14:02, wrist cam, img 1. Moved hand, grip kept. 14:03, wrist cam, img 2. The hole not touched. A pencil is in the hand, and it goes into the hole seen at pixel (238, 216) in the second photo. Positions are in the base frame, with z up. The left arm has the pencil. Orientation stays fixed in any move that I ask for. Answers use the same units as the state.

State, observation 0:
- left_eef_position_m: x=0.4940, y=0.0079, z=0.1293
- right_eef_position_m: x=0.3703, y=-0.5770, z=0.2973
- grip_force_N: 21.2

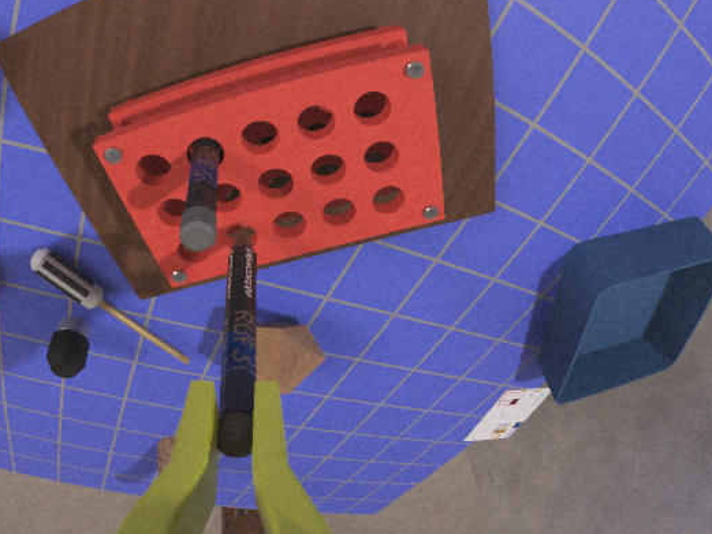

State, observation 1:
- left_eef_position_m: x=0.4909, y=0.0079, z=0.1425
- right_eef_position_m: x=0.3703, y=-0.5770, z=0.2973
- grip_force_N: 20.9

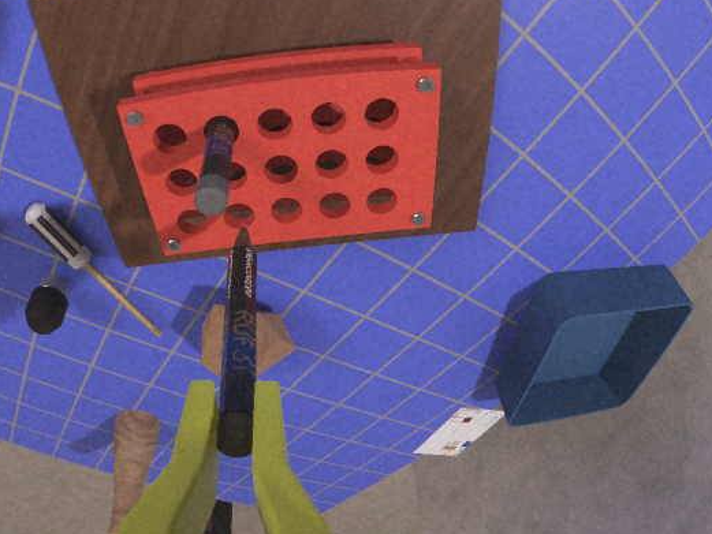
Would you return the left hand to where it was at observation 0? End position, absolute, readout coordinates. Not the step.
x=0.4940, y=0.0079, z=0.1293
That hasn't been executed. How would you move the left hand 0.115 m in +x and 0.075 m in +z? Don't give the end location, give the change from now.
x=0.1150, y=0.0000, z=0.0750
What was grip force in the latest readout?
20.9 N
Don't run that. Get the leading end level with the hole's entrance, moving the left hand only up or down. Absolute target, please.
x=0.4909, y=0.0079, z=0.1293
